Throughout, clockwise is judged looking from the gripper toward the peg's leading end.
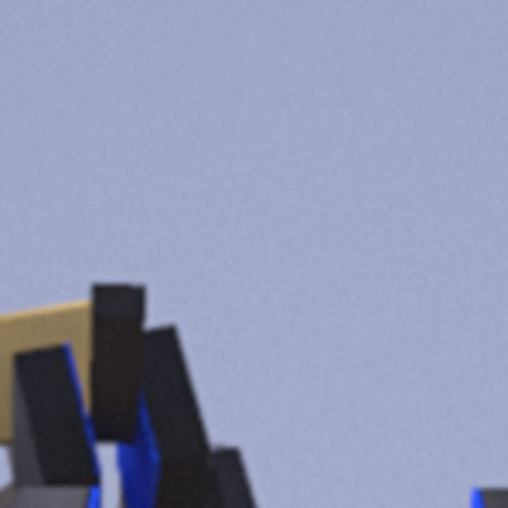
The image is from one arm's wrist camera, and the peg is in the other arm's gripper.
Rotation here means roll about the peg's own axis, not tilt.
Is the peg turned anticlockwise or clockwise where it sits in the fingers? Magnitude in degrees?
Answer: anticlockwise, 14°
